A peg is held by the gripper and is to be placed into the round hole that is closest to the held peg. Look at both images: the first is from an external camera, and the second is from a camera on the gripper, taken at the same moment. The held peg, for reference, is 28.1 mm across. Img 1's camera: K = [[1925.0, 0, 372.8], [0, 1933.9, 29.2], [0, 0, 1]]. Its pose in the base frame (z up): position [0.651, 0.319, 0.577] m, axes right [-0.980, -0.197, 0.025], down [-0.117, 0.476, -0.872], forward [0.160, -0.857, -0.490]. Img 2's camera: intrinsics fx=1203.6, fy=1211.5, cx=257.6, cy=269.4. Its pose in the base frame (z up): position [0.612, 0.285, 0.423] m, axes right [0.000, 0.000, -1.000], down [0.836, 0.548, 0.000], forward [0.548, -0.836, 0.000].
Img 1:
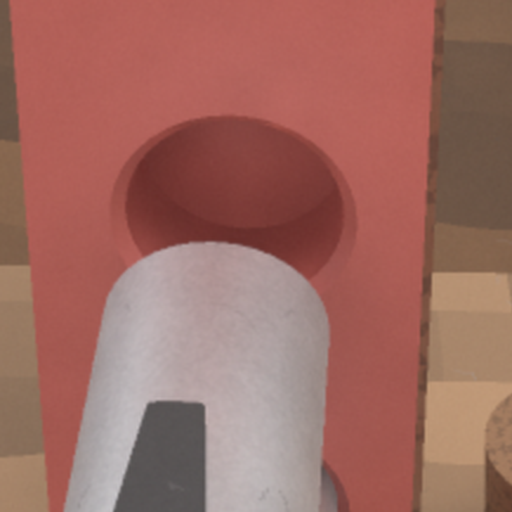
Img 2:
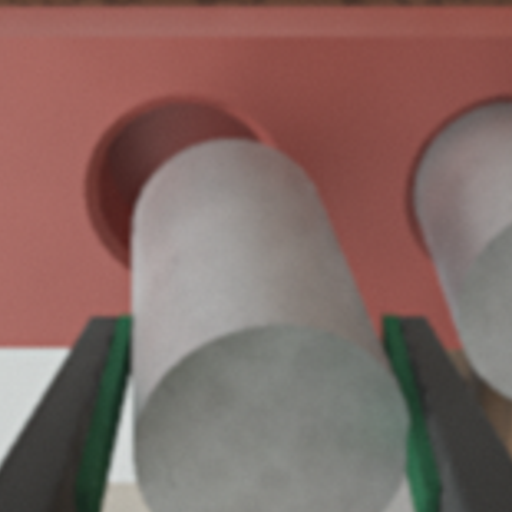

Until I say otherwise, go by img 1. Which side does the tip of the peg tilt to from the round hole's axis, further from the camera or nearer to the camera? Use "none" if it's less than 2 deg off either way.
Nearer
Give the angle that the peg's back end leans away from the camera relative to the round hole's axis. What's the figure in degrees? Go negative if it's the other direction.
+5.3
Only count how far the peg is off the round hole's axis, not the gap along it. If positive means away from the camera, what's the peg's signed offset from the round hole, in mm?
+7.0 mm
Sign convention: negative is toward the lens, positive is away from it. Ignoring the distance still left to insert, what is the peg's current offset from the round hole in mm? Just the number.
7.0
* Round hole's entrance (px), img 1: (233,221)
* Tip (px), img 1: (216,328)
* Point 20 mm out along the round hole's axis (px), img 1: (219,318)
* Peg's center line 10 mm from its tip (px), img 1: (208,386)
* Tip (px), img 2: (229,232)
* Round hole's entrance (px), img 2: (186,194)
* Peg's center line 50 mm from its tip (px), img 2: (263,400)
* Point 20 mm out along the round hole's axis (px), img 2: (179,242)
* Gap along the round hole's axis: 13.2 mm
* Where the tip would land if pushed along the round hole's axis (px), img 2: (231,201)
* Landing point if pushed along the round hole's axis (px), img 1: (225,264)
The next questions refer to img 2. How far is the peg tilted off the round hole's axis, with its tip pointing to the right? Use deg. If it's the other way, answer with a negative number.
-5.4
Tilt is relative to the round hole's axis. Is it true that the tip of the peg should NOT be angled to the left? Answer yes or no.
yes
